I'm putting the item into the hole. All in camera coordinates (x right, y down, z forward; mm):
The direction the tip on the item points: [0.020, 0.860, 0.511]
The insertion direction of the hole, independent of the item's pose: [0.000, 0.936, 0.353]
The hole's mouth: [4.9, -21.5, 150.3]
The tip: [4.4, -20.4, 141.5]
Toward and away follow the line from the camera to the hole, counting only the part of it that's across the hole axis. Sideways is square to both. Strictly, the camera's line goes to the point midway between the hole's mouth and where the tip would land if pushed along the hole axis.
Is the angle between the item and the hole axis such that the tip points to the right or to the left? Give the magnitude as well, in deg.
1 deg right
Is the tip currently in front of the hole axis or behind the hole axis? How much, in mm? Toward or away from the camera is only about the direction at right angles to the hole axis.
8.6 mm in front
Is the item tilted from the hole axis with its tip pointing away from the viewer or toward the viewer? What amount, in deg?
10 deg away
